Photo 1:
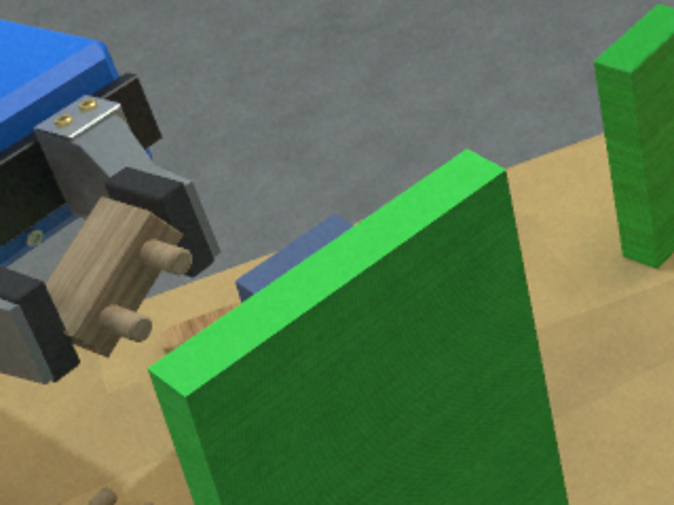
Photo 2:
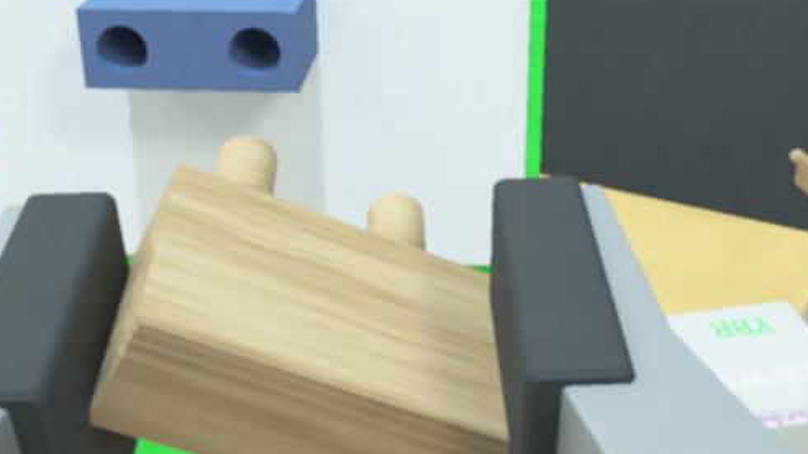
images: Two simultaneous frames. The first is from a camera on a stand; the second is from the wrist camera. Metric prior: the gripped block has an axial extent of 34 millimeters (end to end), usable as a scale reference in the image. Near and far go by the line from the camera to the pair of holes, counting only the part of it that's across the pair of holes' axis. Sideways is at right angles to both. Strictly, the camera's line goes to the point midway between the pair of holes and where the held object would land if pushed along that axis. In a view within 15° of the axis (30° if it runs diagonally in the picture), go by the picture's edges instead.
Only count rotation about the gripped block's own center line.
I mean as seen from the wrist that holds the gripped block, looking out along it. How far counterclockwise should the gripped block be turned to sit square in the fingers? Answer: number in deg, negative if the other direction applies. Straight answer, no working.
27.6
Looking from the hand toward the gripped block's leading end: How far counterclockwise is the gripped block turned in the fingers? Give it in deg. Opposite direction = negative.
-27.6
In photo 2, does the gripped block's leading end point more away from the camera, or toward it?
away
